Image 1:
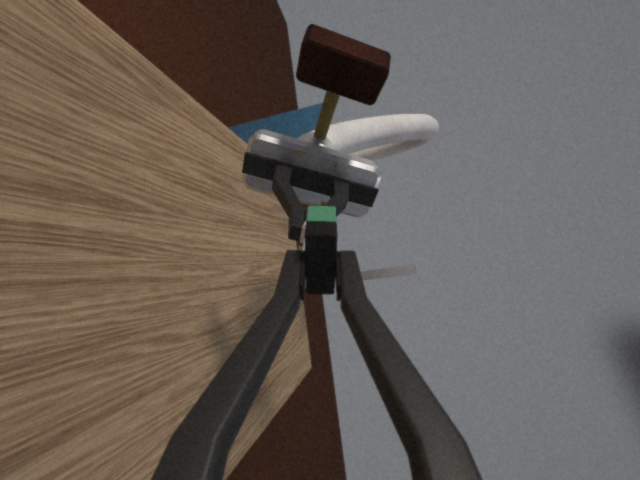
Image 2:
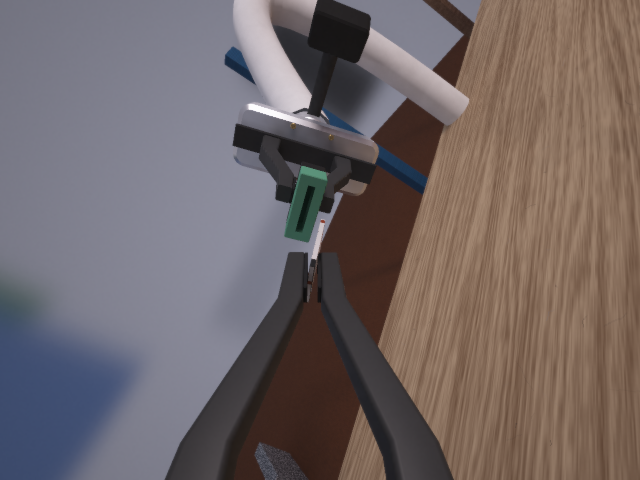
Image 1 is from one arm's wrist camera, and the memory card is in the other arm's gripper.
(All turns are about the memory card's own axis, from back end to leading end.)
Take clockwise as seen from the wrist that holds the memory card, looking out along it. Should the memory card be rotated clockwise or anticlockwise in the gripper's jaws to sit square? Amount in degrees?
anticlockwise, 6°
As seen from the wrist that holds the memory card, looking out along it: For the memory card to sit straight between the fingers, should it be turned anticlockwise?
yes
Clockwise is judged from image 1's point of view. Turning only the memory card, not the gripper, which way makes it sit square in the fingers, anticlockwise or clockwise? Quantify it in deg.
clockwise, 6°
